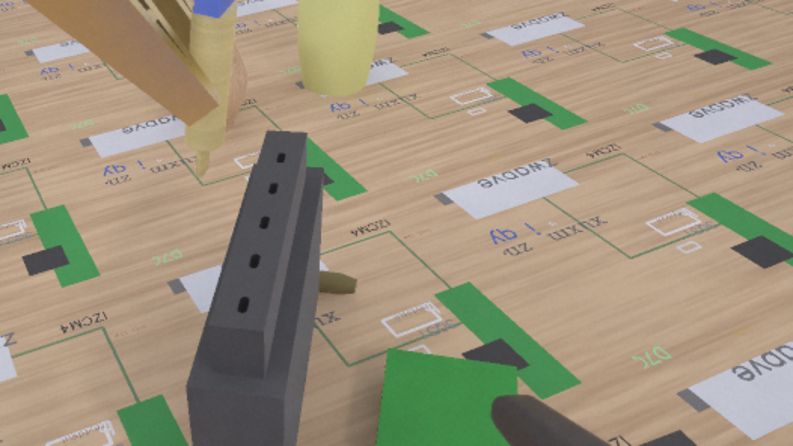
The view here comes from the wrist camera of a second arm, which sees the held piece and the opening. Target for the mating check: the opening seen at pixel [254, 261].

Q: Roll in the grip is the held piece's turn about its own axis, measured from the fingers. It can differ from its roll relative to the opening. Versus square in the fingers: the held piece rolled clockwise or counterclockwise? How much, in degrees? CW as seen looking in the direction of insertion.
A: Clockwise, 8°
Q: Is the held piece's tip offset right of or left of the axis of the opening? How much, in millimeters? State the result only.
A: Left, 15 mm
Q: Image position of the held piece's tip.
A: (201, 171)
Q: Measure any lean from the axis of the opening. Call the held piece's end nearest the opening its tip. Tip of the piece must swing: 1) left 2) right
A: 2
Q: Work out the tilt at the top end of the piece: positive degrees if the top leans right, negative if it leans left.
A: +7°
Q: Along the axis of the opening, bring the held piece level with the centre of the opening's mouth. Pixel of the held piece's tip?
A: (207, 245)
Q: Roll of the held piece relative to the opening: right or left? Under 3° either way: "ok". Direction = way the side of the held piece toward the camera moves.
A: Left
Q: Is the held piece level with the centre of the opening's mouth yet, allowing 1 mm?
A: No
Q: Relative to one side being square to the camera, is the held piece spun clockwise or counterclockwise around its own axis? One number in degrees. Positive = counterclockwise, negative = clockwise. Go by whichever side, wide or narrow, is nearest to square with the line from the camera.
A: -18
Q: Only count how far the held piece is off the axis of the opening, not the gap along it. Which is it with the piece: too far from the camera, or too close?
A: Too far from the camera, 9 mm.
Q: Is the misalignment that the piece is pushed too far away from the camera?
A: Yes
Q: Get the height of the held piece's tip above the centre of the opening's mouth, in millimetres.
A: 29 mm
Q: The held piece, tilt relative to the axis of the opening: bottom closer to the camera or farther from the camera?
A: Farther
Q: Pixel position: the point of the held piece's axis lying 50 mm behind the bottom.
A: (214, 13)
